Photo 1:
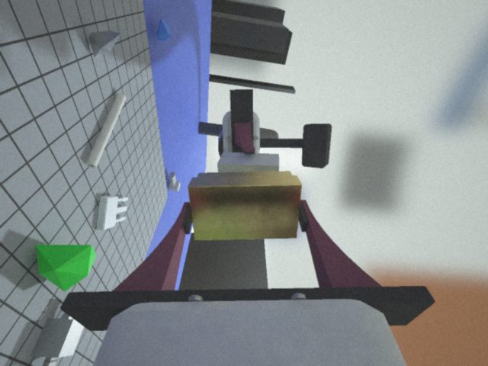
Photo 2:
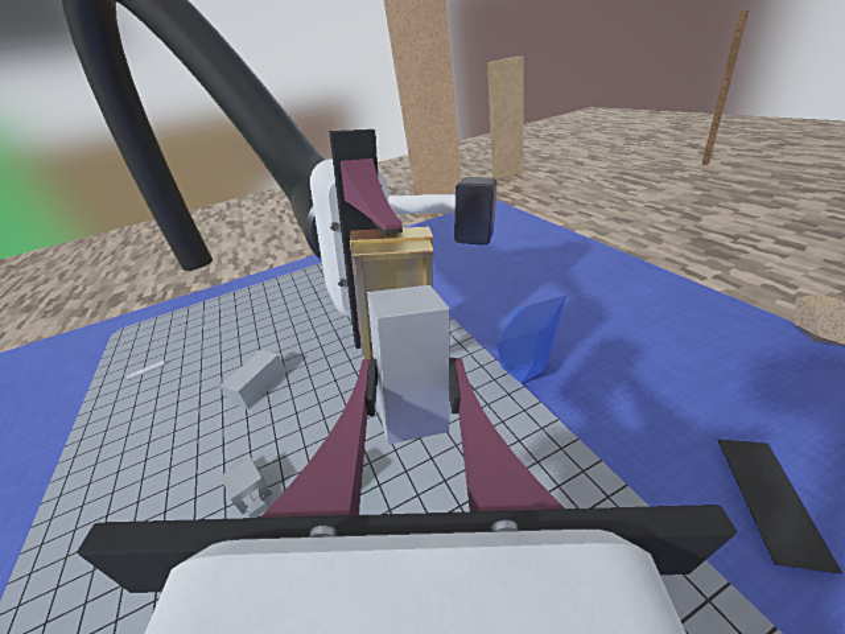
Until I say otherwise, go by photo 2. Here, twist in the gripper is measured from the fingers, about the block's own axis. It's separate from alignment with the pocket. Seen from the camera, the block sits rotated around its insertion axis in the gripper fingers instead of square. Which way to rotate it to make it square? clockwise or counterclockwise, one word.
clockwise

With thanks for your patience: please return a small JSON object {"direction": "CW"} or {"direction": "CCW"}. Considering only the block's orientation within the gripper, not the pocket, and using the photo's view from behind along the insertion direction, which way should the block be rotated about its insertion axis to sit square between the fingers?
{"direction": "CW"}

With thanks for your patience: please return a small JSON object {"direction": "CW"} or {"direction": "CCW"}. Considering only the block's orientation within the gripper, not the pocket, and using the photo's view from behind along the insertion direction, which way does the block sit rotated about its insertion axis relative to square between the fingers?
{"direction": "CCW"}

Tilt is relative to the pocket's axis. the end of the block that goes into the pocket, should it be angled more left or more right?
right

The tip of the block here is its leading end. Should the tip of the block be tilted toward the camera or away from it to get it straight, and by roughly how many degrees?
Toward the camera, 7°

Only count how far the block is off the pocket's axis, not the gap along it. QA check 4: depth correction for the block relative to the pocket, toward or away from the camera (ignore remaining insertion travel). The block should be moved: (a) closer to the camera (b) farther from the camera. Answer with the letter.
b
